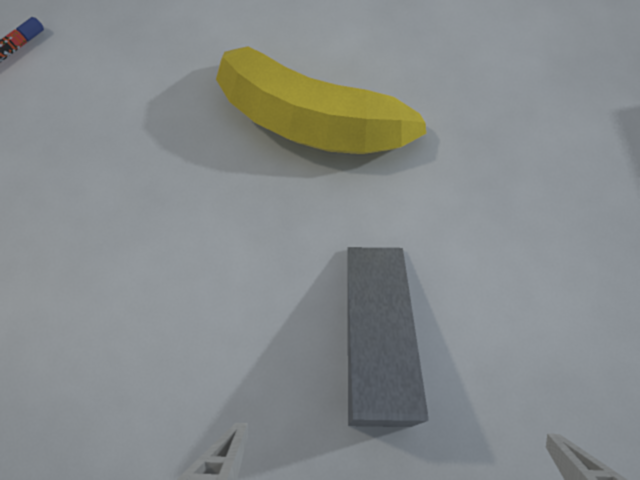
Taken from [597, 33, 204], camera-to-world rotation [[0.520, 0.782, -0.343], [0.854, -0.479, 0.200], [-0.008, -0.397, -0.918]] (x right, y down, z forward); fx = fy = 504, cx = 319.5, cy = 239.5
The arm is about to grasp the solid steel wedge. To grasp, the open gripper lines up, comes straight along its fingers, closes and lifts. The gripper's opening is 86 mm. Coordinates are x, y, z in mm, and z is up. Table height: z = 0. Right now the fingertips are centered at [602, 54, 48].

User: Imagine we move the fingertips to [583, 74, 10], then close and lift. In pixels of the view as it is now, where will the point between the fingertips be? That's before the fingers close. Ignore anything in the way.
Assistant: [397, 363]

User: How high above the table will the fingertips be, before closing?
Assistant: 10 mm

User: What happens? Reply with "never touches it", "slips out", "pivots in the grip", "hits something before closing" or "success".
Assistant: success
